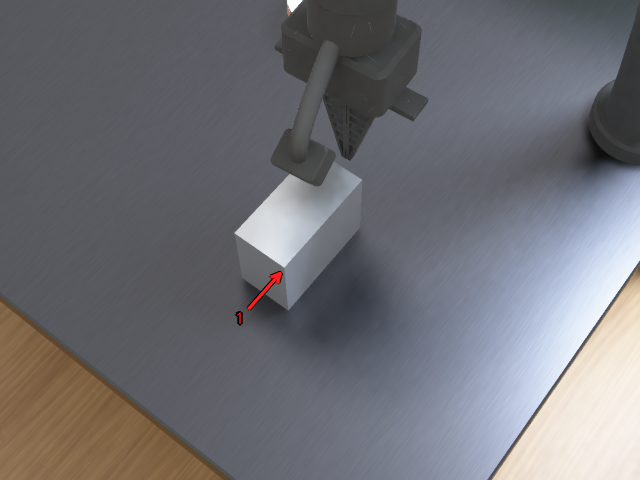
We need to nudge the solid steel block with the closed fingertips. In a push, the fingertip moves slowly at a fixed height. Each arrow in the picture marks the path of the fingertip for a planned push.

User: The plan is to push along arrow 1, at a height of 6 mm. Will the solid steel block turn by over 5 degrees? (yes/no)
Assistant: no
